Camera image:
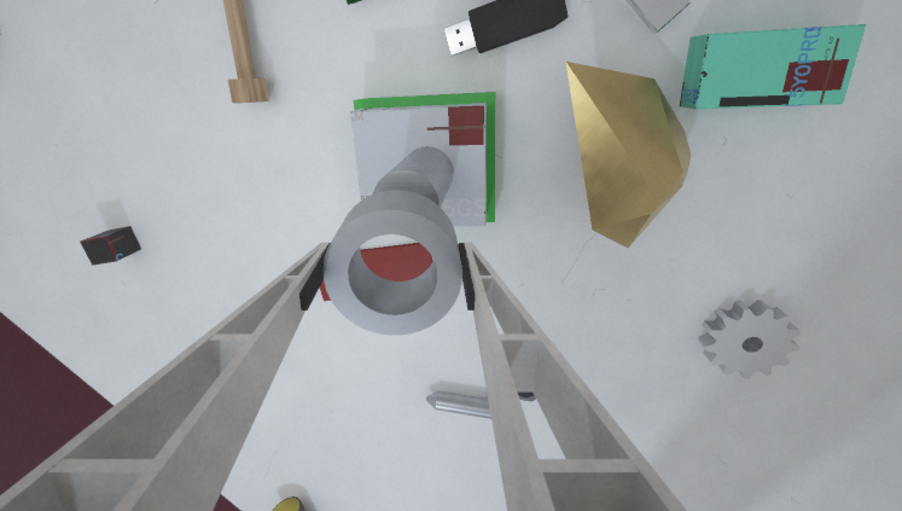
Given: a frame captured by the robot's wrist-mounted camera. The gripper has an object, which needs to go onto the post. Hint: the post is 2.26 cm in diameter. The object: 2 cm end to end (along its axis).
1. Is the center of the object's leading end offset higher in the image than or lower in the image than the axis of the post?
Lower
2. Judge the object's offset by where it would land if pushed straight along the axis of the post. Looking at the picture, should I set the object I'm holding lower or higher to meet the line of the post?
higher
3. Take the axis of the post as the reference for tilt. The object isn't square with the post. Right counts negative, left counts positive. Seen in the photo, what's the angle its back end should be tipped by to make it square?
9°
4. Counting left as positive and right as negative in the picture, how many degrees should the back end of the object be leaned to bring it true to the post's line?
9°
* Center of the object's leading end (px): (397, 247)
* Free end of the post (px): (405, 203)
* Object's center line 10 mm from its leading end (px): (395, 260)
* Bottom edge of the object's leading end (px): (399, 299)
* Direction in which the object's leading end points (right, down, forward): [0.00, -0.34, 0.94]
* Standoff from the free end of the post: 11 mm
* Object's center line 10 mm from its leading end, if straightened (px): (390, 261)
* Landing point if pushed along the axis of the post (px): (405, 234)
